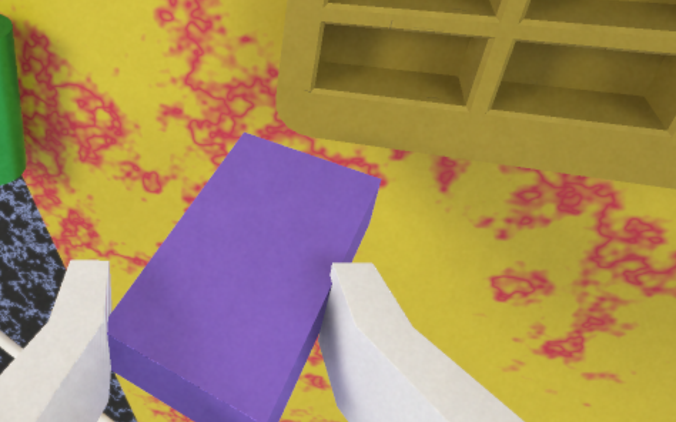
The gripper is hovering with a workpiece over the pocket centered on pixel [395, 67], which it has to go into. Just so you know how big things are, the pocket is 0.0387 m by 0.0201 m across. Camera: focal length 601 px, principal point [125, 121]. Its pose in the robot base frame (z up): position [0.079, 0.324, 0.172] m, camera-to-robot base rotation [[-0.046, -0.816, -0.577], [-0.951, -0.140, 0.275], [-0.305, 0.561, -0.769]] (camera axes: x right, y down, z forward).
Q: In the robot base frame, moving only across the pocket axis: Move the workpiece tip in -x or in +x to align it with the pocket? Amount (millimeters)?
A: 19 mm +x
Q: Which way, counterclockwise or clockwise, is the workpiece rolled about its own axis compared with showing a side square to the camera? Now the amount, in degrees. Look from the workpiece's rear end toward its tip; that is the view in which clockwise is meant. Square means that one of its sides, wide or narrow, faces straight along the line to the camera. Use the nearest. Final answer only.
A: 14.6° counterclockwise
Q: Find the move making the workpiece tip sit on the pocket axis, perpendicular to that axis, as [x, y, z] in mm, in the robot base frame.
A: [19.0, -18.6, 0.0]
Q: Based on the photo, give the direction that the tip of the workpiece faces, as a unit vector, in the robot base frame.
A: [0.11, -0.28, -0.95]
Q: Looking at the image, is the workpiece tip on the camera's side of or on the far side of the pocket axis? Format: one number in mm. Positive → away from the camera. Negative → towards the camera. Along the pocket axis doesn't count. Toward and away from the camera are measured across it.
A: 16
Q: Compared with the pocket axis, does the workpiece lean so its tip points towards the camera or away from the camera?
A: Towards
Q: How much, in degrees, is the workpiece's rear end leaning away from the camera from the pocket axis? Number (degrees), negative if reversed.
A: 4.2
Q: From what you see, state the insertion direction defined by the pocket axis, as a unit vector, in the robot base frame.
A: [0.00, 0.00, -1.00]
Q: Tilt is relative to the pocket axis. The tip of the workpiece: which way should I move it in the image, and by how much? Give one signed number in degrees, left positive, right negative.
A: 17.2°
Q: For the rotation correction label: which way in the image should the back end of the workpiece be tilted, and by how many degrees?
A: Right, 17.2°
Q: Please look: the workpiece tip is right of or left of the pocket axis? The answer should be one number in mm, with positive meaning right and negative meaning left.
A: -21
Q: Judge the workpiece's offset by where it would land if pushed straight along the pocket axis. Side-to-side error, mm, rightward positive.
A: -21 mm
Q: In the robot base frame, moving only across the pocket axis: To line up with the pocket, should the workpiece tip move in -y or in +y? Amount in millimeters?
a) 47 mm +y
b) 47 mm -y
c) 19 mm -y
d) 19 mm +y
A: c
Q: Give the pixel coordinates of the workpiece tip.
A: [305, 176]
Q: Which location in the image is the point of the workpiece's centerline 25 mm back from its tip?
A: [265, 245]
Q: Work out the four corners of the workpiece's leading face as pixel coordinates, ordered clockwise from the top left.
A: [244, 131], [381, 178], [369, 222], [242, 174]
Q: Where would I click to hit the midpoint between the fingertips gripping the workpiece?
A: [217, 302]
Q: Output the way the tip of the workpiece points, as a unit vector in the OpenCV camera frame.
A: [0.55, -0.58, 0.59]
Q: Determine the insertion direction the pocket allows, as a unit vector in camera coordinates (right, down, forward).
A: [0.30, -0.56, 0.77]
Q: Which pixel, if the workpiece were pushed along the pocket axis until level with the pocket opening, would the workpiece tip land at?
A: [312, 116]
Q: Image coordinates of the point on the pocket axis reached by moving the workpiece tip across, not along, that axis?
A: [400, 126]
